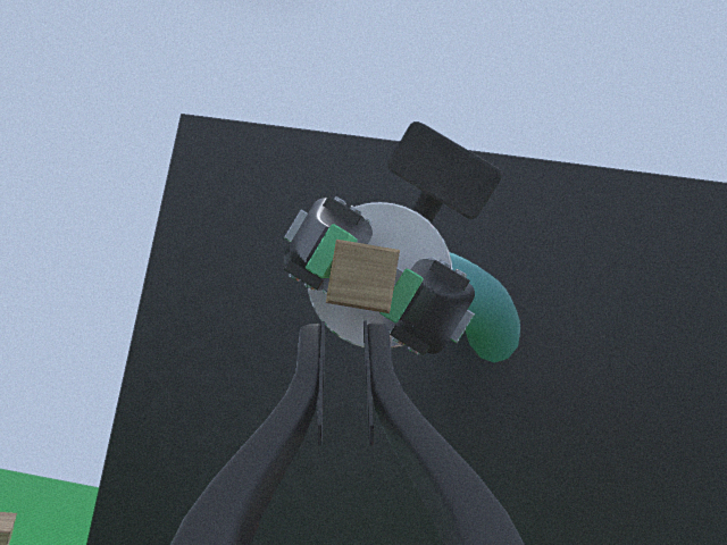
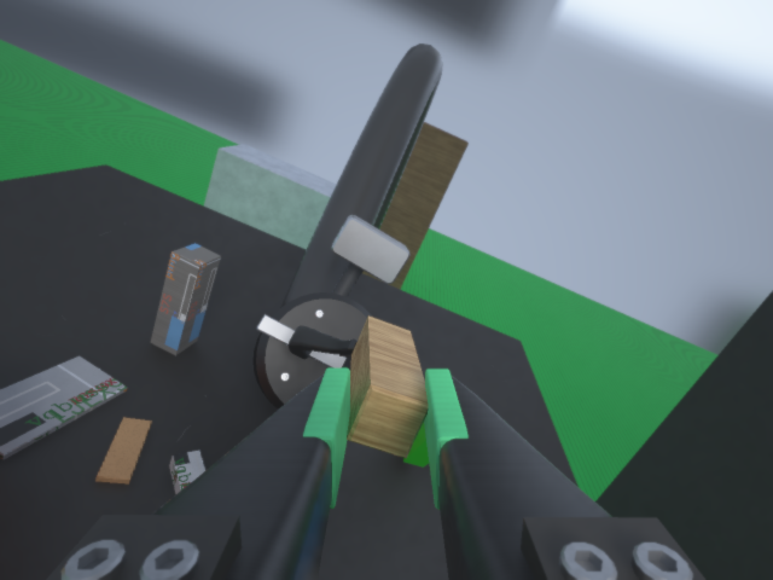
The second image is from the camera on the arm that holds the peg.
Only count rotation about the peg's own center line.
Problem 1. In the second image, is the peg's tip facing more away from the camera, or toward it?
Away
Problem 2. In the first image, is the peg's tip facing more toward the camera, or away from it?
Toward
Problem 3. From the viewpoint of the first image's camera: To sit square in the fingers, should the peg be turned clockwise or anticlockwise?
Clockwise
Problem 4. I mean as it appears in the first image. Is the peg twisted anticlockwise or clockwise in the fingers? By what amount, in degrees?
22° anticlockwise
